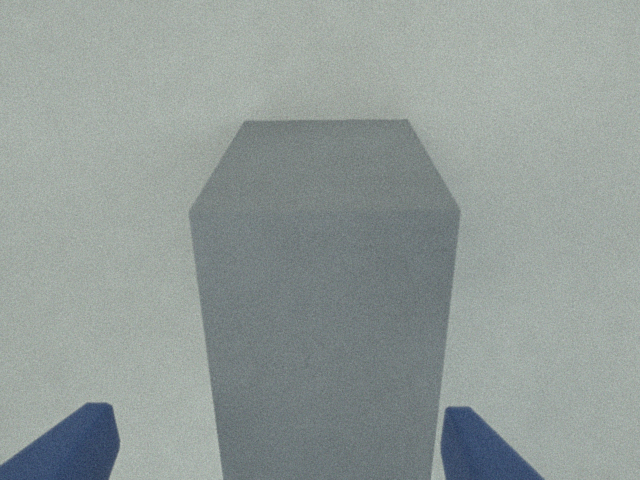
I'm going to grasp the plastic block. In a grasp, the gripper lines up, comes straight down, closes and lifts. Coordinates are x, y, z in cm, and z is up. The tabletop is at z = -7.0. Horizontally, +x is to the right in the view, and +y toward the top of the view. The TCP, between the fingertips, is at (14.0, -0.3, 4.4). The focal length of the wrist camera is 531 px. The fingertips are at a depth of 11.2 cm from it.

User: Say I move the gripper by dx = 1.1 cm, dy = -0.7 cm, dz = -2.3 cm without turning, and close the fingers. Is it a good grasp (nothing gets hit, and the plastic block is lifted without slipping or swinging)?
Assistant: No

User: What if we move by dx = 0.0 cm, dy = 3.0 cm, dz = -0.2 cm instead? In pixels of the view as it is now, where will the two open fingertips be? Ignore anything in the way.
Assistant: (94, 295) and (456, 297)

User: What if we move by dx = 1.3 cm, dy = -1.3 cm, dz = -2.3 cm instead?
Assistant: (206, 397) and (471, 400)

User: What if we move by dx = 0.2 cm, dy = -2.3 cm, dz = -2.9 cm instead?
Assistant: (174, 407) and (420, 409)

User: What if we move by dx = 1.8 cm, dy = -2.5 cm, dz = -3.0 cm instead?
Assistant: (232, 413) and (477, 416)

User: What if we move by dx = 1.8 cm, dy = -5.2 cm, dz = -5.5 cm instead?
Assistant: (248, 419) and (447, 421)
